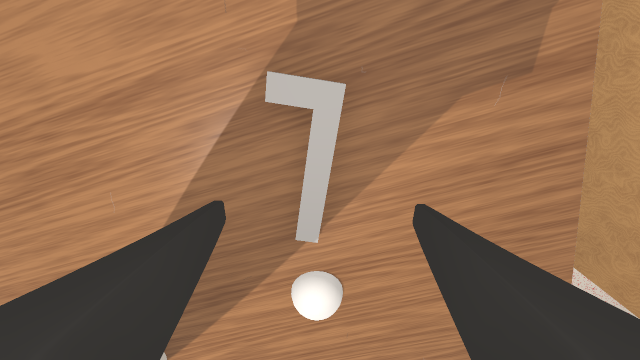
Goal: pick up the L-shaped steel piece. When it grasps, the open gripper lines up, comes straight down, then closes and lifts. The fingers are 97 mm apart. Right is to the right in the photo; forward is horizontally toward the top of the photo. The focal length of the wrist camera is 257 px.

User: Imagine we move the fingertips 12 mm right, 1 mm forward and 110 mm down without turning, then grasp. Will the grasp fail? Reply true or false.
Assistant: false

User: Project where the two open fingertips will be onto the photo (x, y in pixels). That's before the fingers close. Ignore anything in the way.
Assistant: [280, 149] and [386, 151]

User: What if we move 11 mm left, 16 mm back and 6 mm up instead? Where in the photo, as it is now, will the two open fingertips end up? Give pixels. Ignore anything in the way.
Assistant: [204, 242] and [391, 245]

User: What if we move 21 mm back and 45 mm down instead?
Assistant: [251, 204] and [388, 206]

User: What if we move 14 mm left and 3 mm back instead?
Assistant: [199, 214] and [386, 218]

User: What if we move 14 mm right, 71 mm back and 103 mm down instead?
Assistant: [285, 221] and [383, 223]

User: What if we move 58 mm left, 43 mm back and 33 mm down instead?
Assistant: [167, 240] and [306, 242]

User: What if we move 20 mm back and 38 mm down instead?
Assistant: [248, 209] and [391, 211]

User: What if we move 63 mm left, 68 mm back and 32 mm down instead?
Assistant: [166, 269] and [299, 272]

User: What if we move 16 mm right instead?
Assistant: [256, 210] and [445, 213]
